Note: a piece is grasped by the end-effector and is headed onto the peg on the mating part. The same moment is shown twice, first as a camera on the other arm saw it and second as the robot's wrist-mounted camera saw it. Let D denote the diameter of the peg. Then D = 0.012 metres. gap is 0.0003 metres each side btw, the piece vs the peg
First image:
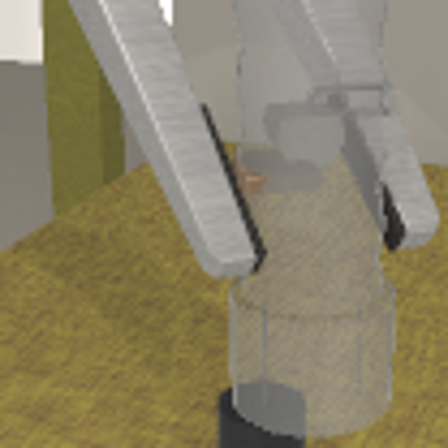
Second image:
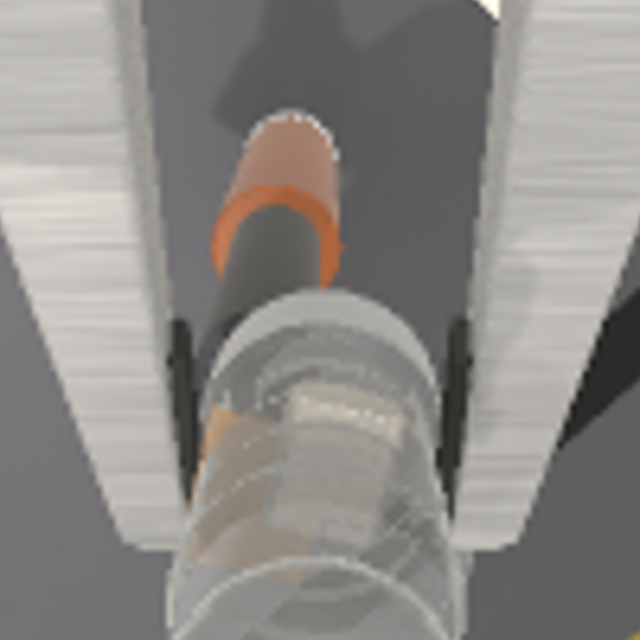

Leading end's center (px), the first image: [311, 398]
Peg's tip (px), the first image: [261, 402]
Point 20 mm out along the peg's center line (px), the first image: [263, 264]
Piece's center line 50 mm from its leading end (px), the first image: [310, 21]
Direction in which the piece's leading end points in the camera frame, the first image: [0.04, 0.92, 0.39]
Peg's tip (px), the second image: [256, 373]
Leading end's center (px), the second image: [322, 400]
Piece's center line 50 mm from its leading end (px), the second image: [316, 600]
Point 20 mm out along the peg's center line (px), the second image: [247, 438]
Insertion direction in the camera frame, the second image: [0.00, -0.39, 0.92]
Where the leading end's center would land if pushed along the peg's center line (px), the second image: [322, 399]
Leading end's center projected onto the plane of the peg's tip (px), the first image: [311, 402]
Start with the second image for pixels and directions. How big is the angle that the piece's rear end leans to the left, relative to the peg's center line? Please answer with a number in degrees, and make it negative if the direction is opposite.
1
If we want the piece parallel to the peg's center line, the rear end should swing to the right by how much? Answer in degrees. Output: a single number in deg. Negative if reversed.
1
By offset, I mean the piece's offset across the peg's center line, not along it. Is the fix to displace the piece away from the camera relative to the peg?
No
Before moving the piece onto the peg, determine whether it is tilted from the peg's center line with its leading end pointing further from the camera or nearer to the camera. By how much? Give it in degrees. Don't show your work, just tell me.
Further, 2°
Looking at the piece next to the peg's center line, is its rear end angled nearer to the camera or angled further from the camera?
Nearer
